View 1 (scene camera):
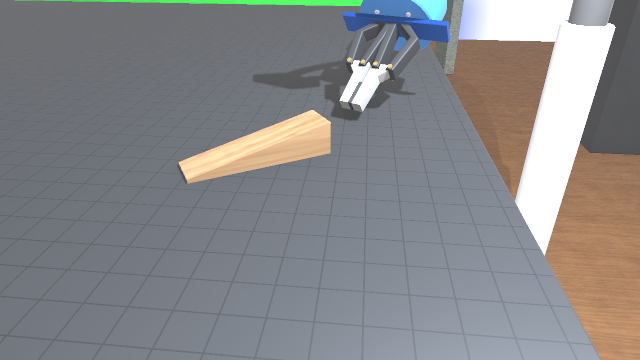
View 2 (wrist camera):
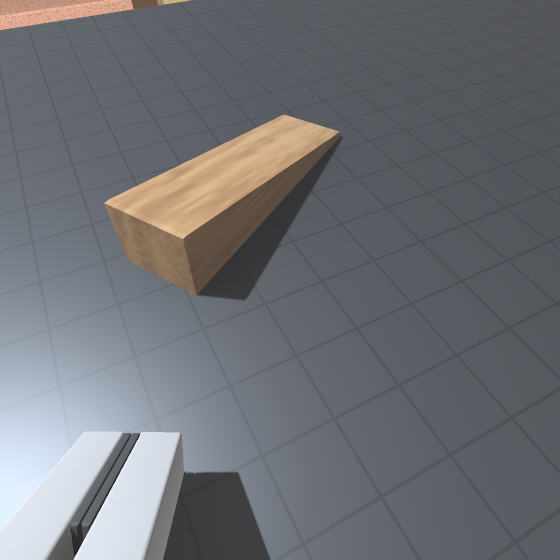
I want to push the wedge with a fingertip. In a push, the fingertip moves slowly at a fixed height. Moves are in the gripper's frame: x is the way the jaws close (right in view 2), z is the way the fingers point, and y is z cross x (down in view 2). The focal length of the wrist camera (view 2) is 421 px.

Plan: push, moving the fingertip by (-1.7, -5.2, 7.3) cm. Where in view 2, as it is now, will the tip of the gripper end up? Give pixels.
(145, 199)

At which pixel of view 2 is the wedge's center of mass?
(226, 191)

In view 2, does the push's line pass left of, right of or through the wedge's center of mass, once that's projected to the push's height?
Left of it

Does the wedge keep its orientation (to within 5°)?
No.
